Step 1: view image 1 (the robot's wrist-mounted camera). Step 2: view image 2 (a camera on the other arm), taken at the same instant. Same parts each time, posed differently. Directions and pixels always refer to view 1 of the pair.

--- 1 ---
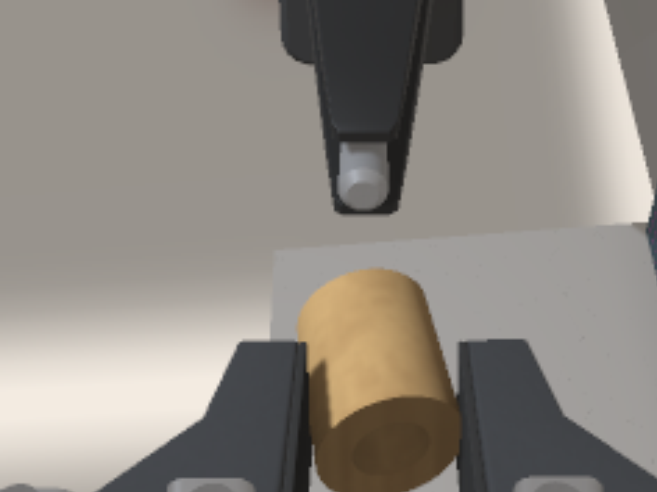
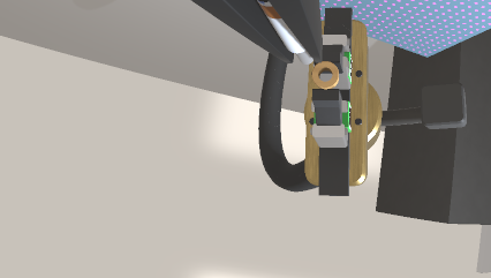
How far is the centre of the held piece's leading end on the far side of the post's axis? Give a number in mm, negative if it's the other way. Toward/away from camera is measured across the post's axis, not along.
-4.8
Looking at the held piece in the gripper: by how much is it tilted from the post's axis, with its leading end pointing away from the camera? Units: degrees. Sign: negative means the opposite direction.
-6
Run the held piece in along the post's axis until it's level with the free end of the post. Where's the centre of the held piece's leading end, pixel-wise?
[364, 166]

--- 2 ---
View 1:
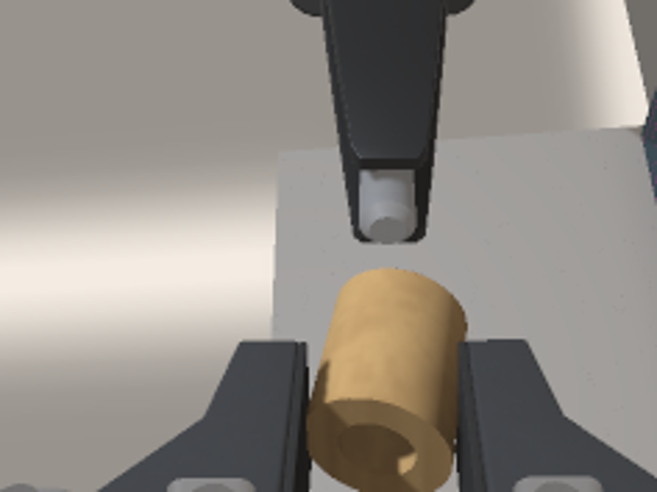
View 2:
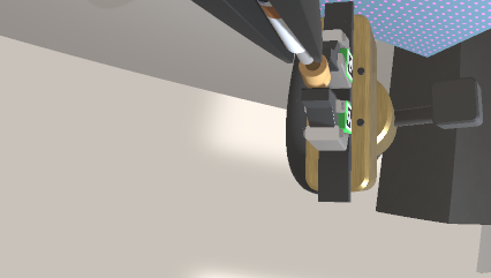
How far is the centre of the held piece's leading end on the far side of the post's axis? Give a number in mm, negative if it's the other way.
-0.5
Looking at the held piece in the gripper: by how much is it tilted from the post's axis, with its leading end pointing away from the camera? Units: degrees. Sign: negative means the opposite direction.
0
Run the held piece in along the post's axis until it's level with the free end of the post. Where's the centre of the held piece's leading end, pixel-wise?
[398, 228]

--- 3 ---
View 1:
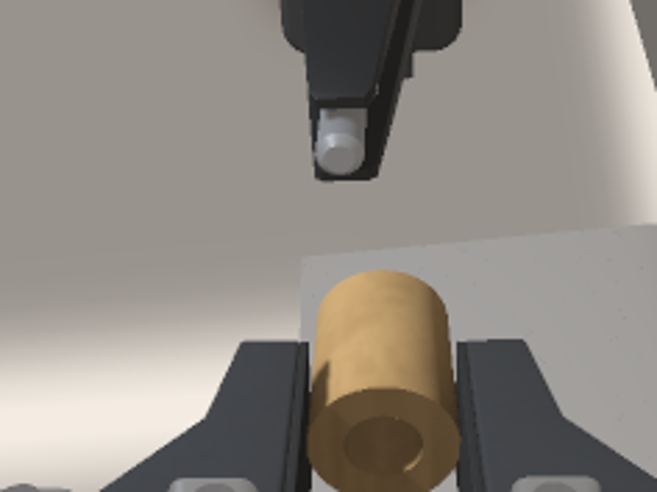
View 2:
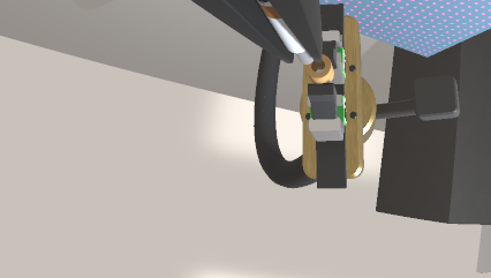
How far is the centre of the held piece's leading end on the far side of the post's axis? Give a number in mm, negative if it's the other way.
-0.6
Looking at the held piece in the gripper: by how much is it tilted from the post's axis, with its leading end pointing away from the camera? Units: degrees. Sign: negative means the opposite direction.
-1
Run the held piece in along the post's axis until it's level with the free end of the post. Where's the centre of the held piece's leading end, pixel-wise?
[383, 157]
